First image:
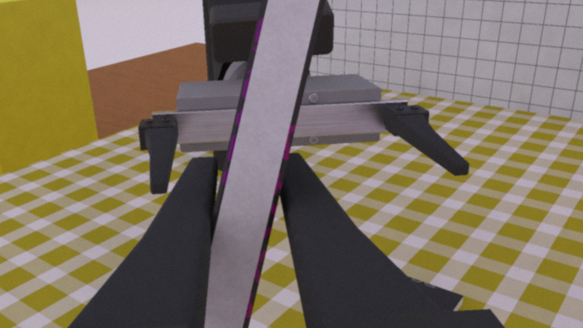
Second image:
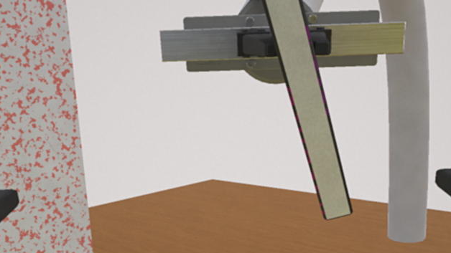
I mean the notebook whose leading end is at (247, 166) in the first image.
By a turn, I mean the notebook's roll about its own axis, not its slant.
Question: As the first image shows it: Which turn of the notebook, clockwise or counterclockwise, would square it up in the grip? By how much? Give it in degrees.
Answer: 15.8 degrees counterclockwise
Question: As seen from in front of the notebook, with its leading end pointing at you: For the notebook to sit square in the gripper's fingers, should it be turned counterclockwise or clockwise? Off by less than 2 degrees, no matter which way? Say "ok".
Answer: Clockwise
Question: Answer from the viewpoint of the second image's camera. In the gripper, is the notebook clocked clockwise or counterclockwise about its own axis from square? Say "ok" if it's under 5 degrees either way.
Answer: Counterclockwise
